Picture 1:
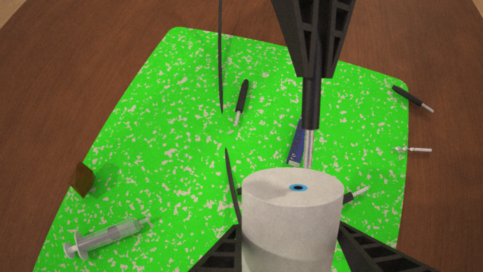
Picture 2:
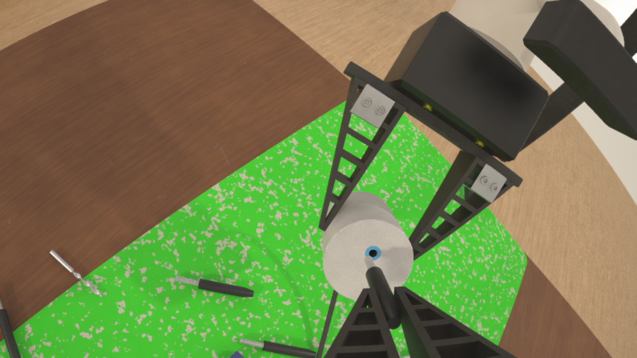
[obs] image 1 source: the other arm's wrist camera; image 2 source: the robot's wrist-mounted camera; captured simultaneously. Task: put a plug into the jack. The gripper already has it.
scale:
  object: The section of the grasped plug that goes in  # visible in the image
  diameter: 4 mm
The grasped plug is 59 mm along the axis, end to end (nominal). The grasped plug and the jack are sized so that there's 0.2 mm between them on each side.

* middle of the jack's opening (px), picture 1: (298, 187)
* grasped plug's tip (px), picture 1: (307, 167)
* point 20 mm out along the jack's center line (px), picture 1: (300, 143)
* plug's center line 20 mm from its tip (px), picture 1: (310, 123)
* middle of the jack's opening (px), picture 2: (373, 253)
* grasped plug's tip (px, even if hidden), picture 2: (368, 259)
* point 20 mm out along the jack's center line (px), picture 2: (378, 270)
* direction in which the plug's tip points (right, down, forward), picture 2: [-0.02, -0.17, 0.98]
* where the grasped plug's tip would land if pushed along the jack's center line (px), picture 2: (365, 251)
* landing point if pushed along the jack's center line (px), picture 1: (305, 186)
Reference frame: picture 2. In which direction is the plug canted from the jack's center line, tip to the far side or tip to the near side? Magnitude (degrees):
2° to the far side
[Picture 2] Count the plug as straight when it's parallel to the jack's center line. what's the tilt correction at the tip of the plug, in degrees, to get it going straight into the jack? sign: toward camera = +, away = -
+2°
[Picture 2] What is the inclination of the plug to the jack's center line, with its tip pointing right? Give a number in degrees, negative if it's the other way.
-2
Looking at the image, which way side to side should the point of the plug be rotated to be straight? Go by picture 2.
Right
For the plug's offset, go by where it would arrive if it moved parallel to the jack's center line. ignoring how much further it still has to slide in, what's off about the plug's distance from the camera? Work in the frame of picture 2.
it's too close
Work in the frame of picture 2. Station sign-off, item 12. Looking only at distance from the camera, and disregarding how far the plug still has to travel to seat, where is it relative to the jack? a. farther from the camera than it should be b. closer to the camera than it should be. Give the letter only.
b
